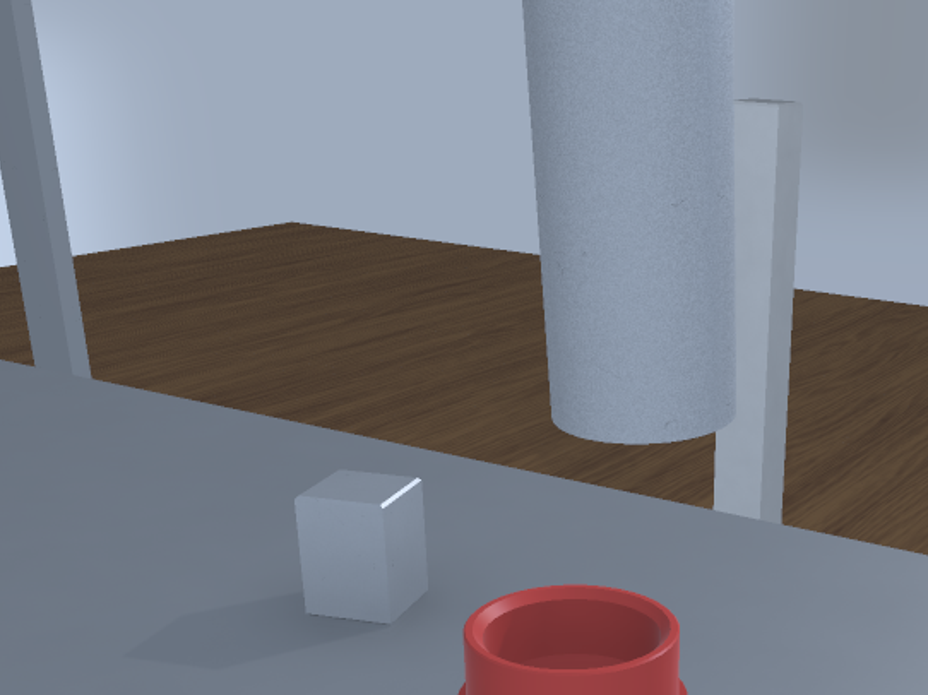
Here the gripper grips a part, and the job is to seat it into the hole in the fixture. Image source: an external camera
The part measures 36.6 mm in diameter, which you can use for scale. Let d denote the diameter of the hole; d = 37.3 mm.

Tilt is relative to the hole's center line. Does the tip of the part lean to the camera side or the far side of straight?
It leans to the far side, by 2°.
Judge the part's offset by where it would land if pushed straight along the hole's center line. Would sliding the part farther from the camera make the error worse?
Yes
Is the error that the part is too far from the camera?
Yes
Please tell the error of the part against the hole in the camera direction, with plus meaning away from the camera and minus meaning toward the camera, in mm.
+2.6 mm
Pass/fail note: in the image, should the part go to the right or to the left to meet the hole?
To the left
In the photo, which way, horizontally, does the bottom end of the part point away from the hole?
Right
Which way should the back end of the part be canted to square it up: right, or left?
It should be canted right.
